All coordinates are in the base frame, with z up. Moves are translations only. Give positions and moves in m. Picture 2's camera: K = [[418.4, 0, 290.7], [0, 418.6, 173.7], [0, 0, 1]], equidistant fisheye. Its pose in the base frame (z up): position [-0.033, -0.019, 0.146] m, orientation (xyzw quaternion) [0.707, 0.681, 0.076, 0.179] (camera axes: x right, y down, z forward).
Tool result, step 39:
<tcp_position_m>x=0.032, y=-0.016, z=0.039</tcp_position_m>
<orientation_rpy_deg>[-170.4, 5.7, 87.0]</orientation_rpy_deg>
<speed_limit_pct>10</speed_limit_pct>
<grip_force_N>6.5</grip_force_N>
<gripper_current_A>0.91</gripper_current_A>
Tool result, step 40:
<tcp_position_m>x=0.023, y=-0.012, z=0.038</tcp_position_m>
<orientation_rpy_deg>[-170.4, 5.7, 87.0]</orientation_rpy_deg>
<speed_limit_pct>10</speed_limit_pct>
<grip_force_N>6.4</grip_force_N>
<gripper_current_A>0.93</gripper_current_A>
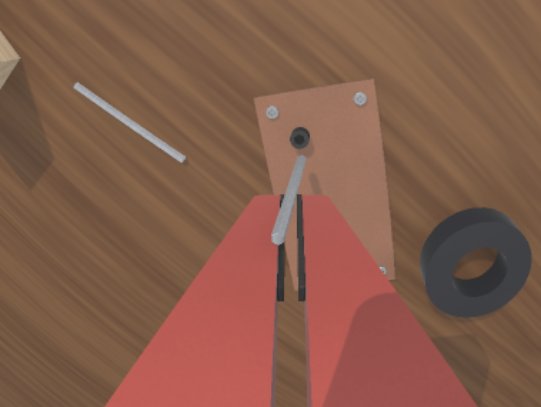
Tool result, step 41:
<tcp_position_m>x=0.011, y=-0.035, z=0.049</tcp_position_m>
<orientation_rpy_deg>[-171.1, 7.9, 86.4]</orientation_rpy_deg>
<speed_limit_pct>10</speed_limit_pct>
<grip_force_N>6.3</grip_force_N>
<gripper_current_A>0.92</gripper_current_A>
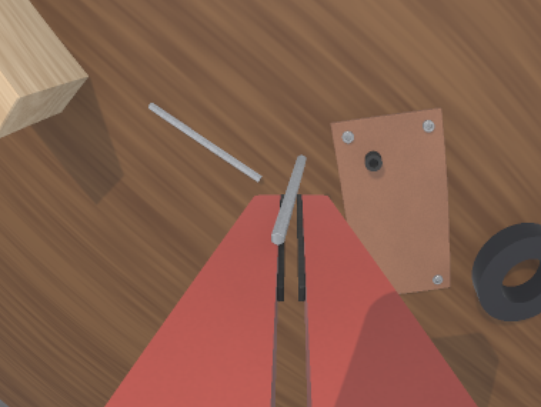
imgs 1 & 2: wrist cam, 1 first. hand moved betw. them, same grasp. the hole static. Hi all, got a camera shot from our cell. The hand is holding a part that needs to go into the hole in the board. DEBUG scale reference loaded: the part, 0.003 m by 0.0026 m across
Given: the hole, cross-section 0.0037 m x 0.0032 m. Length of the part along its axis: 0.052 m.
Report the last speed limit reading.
10%
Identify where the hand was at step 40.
x=0.023, y=-0.012, z=0.038
